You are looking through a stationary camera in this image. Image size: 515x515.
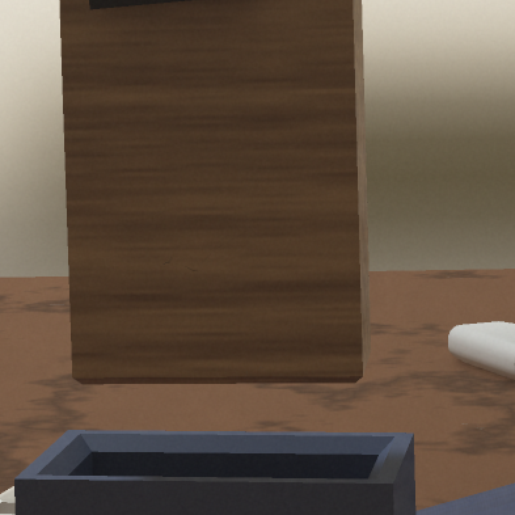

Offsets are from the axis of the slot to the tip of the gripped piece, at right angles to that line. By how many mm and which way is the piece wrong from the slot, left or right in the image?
0.9 mm right

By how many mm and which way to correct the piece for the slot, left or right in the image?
0.9 mm left

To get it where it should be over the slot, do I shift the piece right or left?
left

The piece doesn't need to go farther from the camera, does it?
Yes, it does.

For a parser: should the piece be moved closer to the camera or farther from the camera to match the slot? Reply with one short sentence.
It should be moved farther from the camera.
